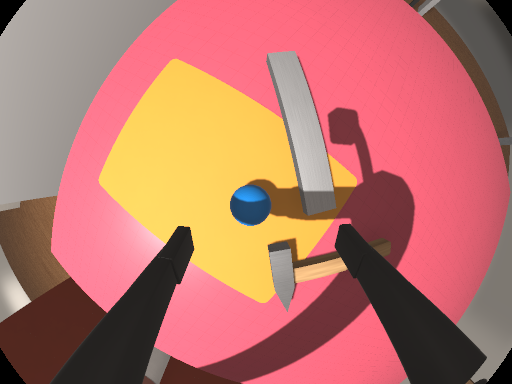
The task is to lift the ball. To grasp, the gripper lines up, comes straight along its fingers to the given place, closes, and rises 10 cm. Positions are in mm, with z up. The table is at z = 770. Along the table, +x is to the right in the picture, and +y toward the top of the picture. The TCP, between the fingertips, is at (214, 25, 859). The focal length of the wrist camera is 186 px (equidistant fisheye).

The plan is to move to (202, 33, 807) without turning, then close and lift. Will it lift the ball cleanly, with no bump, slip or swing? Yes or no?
No

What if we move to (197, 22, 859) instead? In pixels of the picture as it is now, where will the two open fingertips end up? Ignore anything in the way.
(171, 242) and (314, 242)

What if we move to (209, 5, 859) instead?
(188, 263) and (326, 261)

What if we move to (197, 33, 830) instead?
(183, 217) and (303, 217)

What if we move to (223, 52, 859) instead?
(202, 200) and (349, 199)
